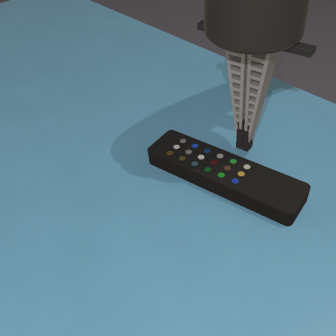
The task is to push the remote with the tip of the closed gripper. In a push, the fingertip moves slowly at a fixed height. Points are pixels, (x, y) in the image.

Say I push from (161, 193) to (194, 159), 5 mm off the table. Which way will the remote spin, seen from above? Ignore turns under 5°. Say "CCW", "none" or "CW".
CW
